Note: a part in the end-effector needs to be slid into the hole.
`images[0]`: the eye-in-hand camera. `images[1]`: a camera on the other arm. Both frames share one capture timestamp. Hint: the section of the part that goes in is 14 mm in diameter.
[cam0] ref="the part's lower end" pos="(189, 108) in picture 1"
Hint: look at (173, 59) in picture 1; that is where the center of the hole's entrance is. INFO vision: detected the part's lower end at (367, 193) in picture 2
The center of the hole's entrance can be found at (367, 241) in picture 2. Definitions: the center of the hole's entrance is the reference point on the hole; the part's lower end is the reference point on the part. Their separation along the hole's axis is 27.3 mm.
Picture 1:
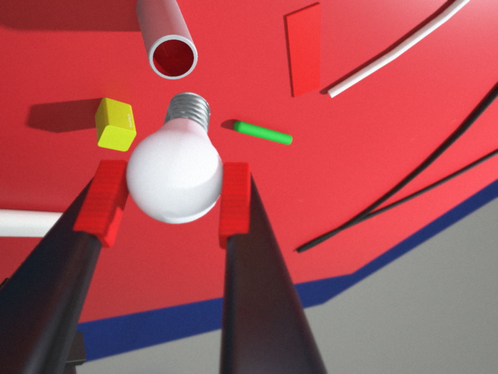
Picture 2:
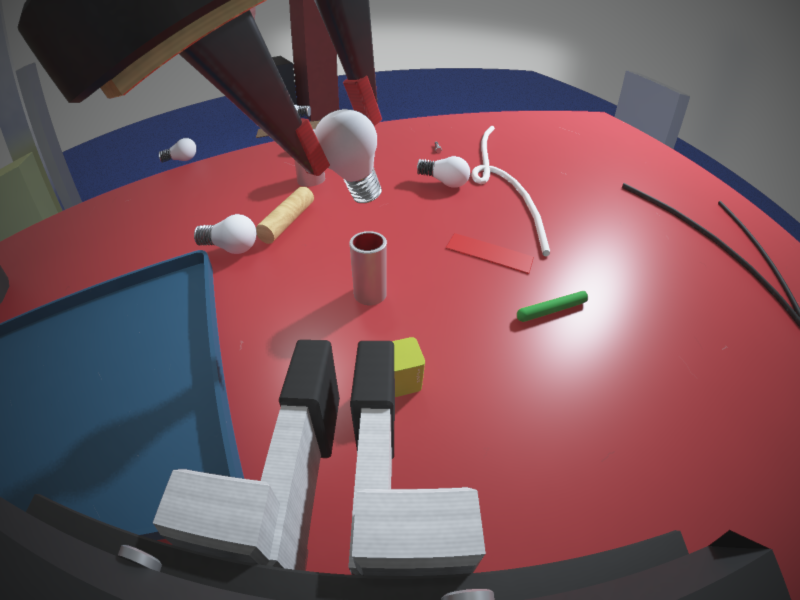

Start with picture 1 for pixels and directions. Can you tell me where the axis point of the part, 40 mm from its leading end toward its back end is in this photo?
(170, 205)
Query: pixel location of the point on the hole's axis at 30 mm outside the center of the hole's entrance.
(191, 112)
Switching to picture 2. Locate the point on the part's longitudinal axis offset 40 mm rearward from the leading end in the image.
(336, 120)
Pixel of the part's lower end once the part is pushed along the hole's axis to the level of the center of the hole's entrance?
(369, 242)
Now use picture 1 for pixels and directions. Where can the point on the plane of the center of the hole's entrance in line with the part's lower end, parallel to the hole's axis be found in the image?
(174, 60)
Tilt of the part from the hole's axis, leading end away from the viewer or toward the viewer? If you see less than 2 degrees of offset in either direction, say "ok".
away
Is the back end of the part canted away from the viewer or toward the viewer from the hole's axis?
toward
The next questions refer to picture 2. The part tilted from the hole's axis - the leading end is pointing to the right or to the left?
right
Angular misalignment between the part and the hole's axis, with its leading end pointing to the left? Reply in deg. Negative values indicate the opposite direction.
-16
